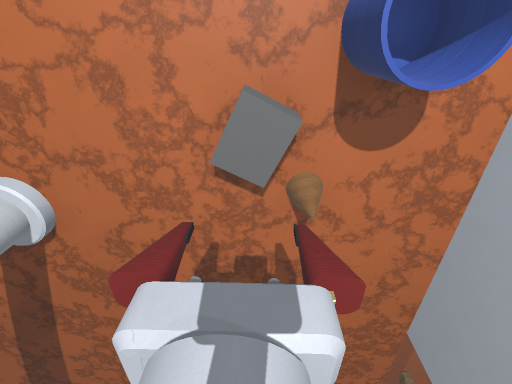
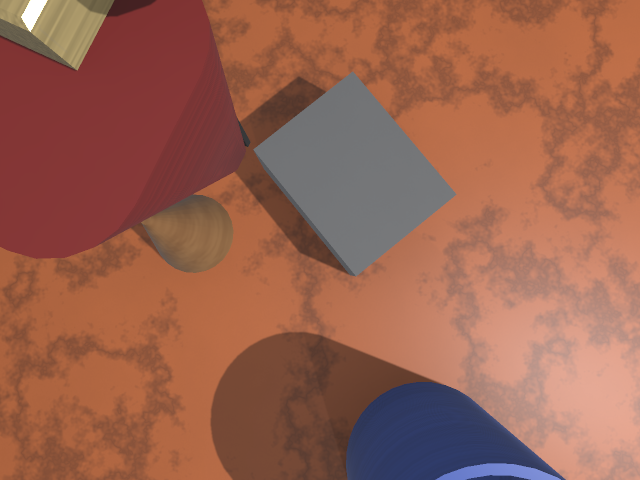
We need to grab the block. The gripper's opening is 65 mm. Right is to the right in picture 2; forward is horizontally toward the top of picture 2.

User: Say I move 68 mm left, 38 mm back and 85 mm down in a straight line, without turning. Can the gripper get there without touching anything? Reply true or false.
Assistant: true
